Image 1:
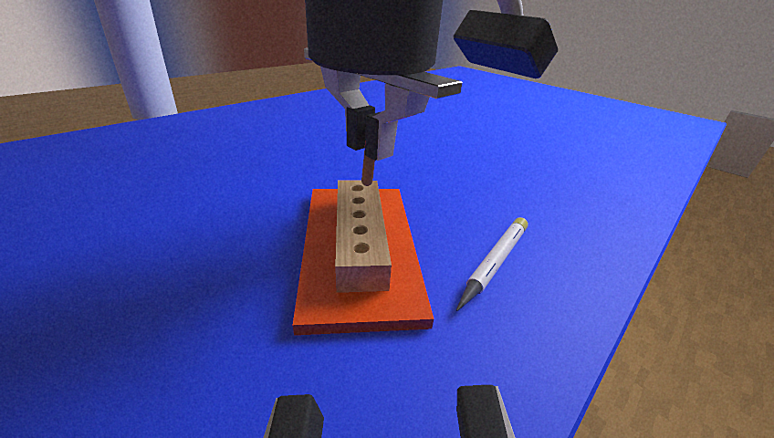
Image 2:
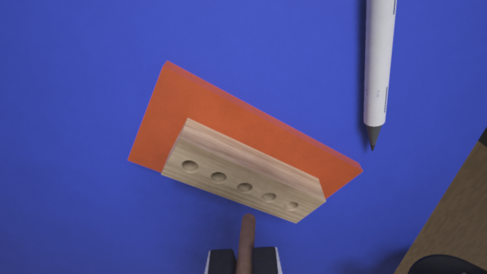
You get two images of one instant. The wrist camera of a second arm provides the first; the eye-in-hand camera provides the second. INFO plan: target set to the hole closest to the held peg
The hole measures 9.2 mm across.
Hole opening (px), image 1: [358, 214]
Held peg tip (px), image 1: [366, 185]
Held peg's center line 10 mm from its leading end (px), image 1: [368, 171]
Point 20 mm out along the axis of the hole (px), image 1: [359, 188]
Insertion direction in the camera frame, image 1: [-0.06, 0.83, 0.55]
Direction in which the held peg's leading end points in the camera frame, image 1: [-0.12, 0.91, 0.40]
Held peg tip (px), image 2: [249, 215]
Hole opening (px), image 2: [244, 188]
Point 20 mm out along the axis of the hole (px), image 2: [244, 216]
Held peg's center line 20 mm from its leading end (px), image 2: [246, 248]
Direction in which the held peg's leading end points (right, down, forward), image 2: [0.09, -0.49, 0.87]
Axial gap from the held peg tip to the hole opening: 22.0 mm
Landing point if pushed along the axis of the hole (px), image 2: [248, 183]
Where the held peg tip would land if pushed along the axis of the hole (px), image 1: [365, 213]

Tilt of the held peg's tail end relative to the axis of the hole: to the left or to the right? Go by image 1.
Right

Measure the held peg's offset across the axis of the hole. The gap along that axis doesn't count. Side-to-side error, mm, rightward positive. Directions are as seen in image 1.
4.8 mm

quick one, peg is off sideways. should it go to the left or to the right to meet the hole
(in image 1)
to the left

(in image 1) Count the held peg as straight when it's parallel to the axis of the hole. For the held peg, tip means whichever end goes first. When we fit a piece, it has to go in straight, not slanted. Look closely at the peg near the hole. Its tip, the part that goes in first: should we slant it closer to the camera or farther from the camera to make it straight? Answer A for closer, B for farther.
B
